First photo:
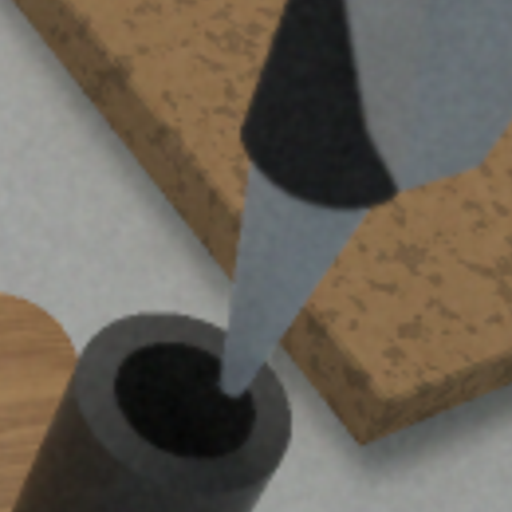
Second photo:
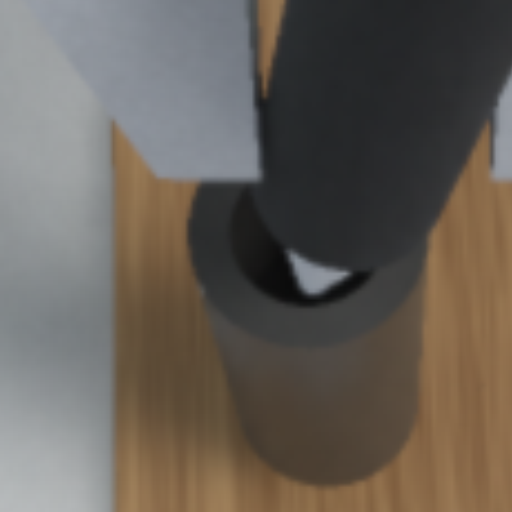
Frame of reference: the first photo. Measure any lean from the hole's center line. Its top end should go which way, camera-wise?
Toward the camera.
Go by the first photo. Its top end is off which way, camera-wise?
Away from the camera.
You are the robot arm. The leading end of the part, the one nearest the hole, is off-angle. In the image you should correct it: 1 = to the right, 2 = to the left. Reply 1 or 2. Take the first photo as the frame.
2
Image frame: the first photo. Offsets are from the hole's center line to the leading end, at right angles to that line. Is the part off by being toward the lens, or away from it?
Away from the lens, 2.9 mm.
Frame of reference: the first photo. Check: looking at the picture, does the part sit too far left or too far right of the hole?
Too far right
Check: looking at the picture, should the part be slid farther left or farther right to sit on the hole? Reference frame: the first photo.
Farther left
